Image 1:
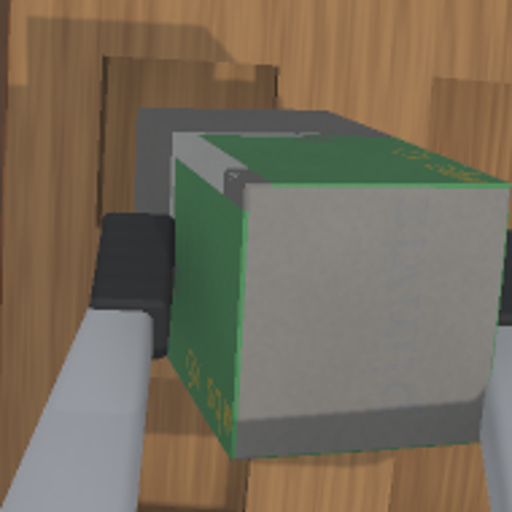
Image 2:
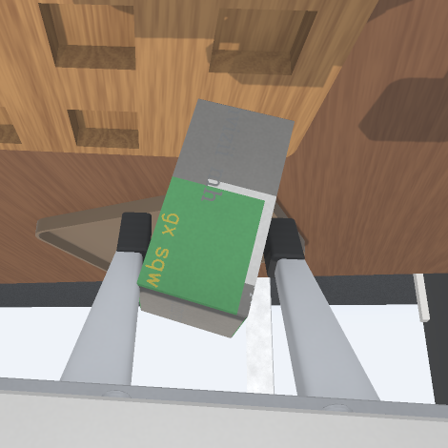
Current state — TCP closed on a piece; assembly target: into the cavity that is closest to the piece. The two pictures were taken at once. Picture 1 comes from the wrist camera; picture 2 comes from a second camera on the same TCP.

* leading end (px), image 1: (229, 204)
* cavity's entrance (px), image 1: (185, 147)
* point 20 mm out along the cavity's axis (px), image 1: (181, 164)
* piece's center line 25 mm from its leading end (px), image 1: (284, 249)
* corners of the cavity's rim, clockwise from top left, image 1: (102, 55), (278, 65), (267, 238), (95, 227)
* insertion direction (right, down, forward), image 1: [0.07, -0.21, 0.98]
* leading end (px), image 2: (238, 136)
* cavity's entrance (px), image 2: (258, 44)
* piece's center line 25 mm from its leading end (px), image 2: (216, 213)
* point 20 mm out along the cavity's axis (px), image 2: (260, 97)
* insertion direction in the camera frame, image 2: [0.06, -0.93, 0.36]
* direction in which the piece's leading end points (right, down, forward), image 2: [0.31, -0.88, 0.36]
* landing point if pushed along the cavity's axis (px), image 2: (237, 37)
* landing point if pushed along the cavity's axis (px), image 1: (228, 167)
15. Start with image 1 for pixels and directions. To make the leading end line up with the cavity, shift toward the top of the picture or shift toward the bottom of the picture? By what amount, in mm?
3.1 mm up
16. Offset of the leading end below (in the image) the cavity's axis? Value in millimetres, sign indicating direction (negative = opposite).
+3.1
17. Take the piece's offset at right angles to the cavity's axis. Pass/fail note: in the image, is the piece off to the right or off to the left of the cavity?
Off to the right
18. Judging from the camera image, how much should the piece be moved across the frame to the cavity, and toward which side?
6.9 mm toward the left
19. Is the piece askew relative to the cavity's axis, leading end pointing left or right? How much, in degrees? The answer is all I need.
14° left
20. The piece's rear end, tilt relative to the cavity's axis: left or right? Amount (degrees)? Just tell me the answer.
14° right
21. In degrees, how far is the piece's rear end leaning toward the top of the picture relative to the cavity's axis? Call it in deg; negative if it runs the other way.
-2
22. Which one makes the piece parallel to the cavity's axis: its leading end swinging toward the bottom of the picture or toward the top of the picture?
down
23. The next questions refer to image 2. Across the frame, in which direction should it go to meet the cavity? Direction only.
right
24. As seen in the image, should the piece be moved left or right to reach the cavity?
Right
